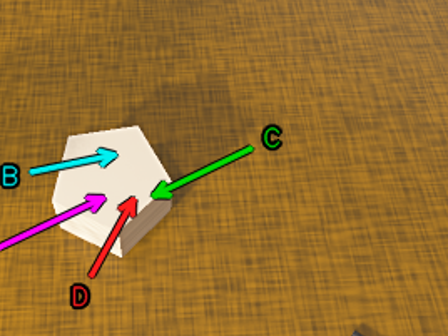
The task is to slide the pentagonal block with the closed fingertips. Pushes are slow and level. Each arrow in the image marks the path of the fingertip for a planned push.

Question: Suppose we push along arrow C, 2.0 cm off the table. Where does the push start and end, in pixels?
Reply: From (250, 148) to (154, 195)

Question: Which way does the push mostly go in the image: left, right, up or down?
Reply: left

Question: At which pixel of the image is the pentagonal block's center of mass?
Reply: (111, 188)

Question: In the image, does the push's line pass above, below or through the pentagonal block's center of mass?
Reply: Below it

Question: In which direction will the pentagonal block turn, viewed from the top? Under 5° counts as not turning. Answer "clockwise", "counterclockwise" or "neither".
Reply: clockwise
